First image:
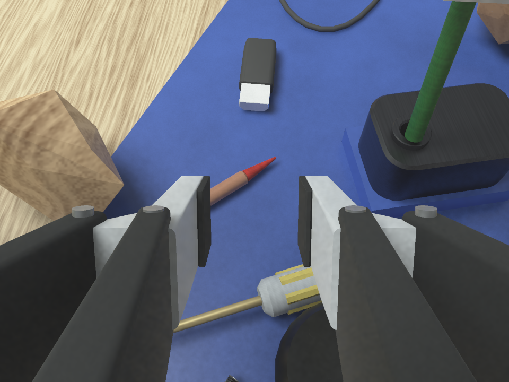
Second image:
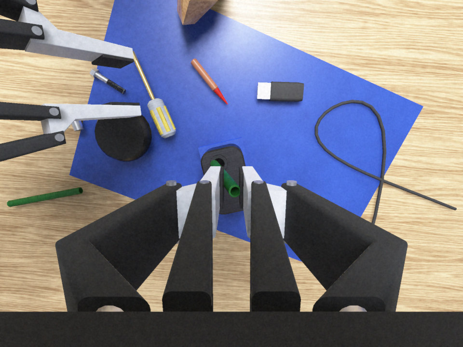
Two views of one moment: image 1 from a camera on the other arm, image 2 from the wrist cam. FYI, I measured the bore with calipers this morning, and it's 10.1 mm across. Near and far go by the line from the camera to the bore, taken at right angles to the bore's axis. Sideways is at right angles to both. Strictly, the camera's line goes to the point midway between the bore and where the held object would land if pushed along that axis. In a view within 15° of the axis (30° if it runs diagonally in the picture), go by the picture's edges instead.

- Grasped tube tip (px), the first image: [413, 136]
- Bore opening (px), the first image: [412, 129]
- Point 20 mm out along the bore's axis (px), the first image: [426, 101]
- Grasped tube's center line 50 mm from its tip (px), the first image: [450, 37]
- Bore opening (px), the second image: [218, 163]
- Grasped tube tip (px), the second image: [214, 164]
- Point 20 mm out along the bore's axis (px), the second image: [217, 167]
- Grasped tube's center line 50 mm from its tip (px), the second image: [223, 175]
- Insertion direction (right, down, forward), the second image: [0.00, -0.22, 0.98]
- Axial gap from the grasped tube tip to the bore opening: 1.0 mm
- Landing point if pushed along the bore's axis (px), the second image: [214, 163]
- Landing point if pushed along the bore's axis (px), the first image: [412, 137]

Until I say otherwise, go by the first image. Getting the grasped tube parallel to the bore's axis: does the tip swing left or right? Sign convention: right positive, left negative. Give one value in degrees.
-5

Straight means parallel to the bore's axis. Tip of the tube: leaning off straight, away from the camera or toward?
Toward

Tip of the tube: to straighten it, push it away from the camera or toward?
Away

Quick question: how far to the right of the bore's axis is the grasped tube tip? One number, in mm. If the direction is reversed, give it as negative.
1.9

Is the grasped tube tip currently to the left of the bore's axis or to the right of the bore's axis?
Right

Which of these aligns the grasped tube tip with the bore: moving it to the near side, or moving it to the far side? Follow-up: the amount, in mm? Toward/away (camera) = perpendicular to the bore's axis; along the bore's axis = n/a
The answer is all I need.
Far side, 4.1 mm

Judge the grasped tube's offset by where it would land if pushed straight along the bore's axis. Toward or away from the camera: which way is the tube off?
Toward the camera
